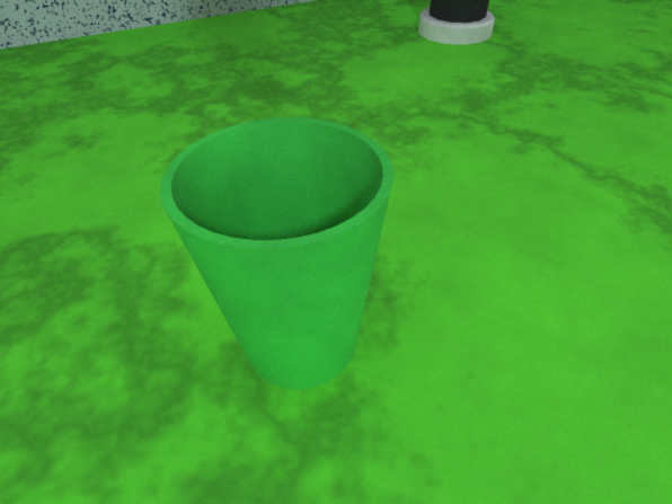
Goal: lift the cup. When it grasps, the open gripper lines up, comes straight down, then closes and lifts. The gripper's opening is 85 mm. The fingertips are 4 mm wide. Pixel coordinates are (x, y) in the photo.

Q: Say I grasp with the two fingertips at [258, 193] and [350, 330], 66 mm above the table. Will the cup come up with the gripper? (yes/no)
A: no
